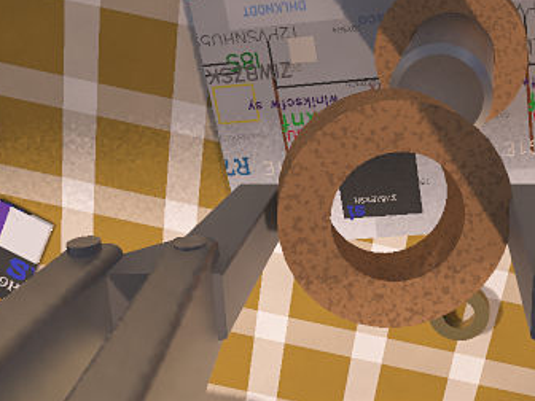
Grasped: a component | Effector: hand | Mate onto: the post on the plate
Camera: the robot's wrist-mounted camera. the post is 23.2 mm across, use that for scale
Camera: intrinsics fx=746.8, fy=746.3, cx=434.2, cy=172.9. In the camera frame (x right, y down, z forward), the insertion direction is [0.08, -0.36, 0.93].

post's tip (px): (439, 97)
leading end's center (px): (387, 194)
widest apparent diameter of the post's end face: 88 px
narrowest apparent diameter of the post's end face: 84 px
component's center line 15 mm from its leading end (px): (398, 217)
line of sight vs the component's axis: 18°
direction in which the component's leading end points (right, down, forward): [-0.20, -0.24, 0.95]
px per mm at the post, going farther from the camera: 4.4
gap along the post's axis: 24.6 mm
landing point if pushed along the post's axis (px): (401, 153)
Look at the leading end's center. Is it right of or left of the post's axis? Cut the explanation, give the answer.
left
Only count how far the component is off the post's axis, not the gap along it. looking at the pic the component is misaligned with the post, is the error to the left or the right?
to the left
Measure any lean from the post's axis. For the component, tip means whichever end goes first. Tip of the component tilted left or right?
Left
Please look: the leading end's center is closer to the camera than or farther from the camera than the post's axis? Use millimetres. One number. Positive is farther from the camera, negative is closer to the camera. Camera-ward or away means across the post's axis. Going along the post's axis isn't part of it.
15.0
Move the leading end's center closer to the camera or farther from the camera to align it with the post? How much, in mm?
closer, 15.0 mm
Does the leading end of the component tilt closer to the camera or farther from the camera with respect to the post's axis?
farther
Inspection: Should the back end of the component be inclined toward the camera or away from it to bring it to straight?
The back end should be inclined 11° away from the camera.
